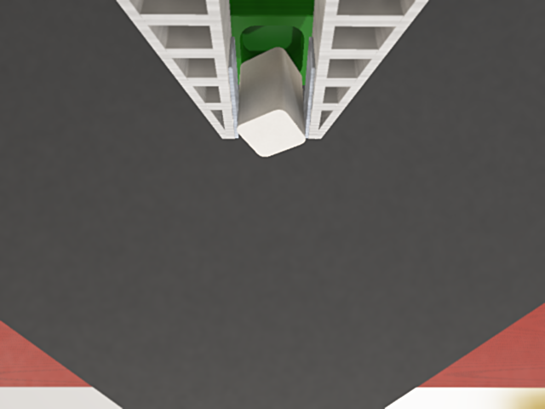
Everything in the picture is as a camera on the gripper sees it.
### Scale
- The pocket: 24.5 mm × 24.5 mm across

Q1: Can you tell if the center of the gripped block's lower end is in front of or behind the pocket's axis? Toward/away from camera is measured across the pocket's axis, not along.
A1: in front
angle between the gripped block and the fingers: 90°
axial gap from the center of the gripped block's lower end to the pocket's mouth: 17.8 mm

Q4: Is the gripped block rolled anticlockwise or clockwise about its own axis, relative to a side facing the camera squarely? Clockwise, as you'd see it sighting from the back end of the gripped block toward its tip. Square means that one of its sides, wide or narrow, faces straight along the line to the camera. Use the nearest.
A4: anticlockwise

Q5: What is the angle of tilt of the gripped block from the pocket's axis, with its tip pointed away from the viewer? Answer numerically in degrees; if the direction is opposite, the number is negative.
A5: 0
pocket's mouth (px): (272,53)

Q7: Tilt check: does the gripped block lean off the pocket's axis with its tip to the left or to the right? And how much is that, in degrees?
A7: 0°

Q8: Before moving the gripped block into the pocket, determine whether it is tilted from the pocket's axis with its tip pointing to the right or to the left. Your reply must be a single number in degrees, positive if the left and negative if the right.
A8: 0
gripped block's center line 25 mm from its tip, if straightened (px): (271,124)
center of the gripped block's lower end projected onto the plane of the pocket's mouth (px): (271,41)

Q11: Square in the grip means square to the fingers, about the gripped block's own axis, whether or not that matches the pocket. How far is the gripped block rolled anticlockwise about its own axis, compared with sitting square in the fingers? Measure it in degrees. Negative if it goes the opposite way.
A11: 30

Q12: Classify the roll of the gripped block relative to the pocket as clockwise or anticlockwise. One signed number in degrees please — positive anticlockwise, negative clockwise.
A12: 30

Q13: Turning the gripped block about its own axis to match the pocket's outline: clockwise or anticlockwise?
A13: clockwise
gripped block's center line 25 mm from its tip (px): (271,124)
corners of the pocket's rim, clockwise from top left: (238,25), (305,25), (301,78), (242,77)
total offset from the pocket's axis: 5.5 mm
